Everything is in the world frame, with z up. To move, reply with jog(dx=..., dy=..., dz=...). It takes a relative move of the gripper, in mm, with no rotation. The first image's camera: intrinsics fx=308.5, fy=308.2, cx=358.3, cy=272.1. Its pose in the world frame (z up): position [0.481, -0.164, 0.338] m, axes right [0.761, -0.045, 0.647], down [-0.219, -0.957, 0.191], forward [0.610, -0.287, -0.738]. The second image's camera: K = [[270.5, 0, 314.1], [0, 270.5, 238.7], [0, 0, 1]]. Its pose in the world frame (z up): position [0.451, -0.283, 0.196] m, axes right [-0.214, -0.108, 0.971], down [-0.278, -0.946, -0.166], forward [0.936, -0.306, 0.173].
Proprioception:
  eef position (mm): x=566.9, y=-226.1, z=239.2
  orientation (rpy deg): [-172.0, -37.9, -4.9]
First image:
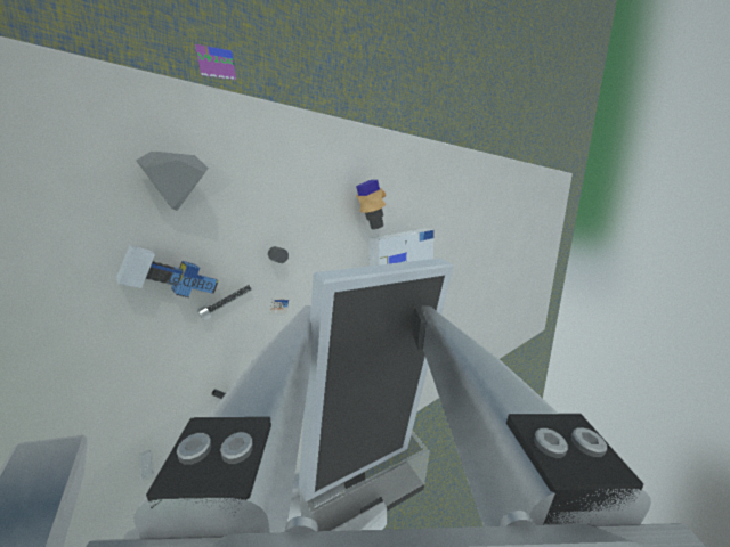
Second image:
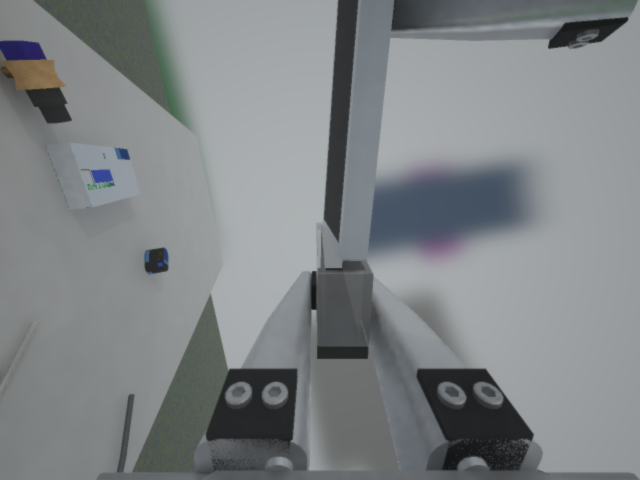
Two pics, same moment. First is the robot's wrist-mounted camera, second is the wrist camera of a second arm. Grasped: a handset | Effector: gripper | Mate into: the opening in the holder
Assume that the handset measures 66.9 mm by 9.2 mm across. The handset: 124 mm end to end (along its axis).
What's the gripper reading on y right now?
-226.1
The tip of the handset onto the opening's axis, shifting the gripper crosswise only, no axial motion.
jog(dx=7.0, dy=-0.1, dz=1.3)
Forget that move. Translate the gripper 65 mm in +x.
jog(dx=65.0, dy=0.0, dz=0.0)
